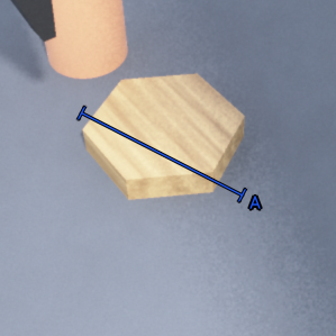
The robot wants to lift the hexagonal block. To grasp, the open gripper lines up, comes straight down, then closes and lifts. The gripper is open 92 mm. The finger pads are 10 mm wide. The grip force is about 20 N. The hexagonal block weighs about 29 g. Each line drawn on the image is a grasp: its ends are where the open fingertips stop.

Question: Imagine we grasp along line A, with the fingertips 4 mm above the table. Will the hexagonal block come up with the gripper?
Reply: Yes
